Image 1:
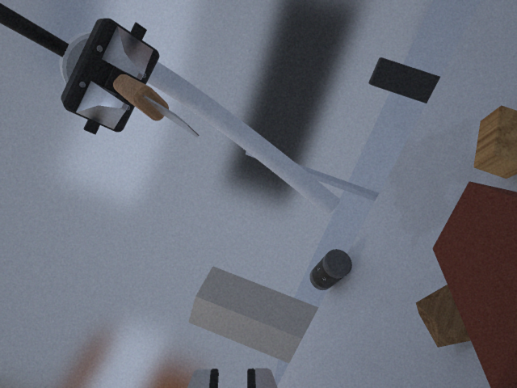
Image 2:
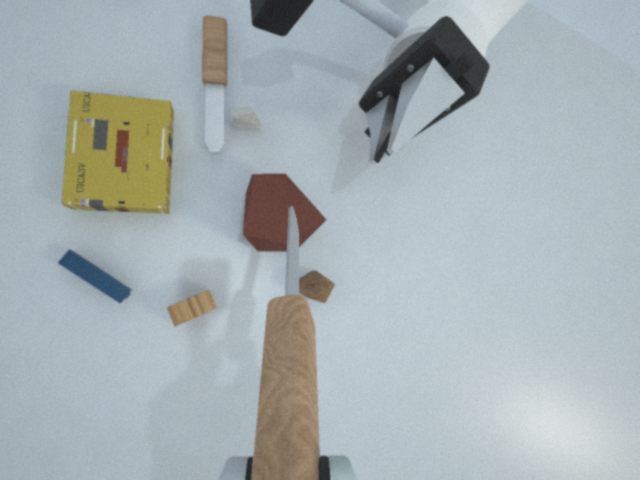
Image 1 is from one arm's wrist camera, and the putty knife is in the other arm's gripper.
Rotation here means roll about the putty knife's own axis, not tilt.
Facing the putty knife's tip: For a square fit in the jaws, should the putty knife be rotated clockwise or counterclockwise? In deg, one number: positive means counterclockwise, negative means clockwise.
15
